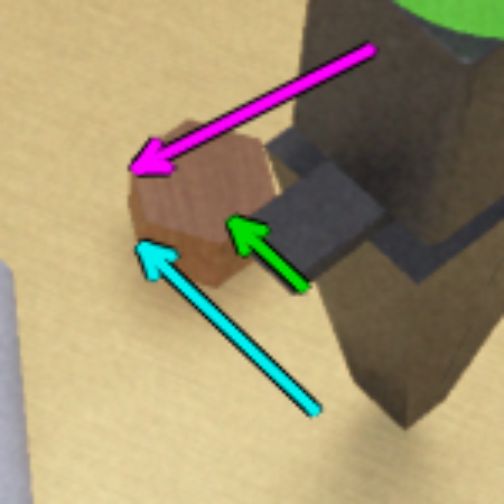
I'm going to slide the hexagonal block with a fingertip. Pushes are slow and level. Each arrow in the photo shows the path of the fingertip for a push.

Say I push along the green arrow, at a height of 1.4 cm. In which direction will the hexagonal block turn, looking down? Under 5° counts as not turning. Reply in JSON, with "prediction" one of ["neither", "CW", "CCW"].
{"prediction": "neither"}
